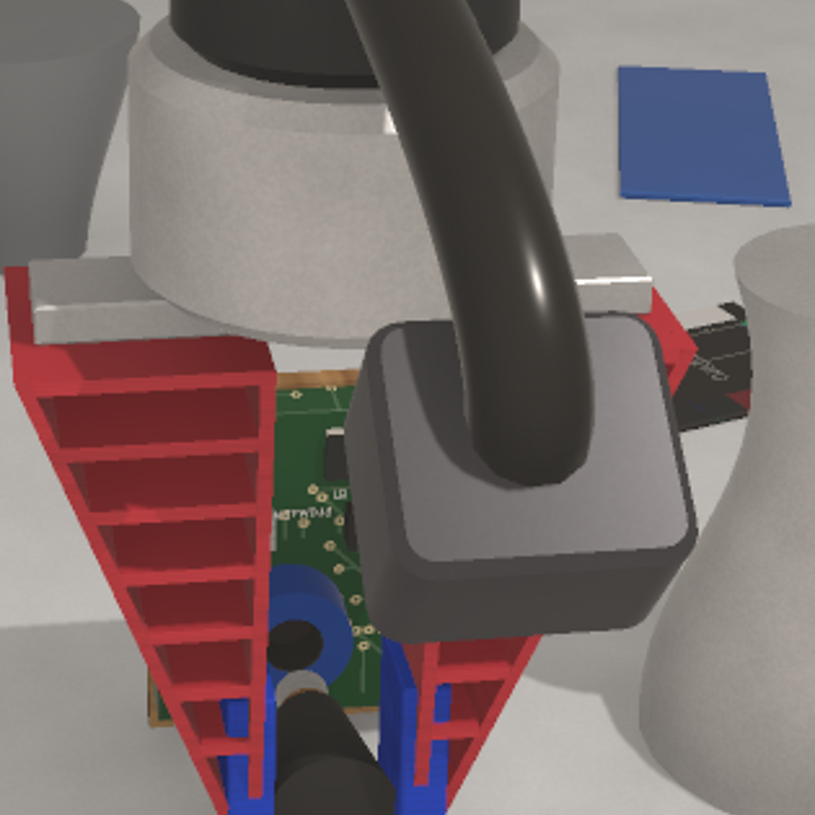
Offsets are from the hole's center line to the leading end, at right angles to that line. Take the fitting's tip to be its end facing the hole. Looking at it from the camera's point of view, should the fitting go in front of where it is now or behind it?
front
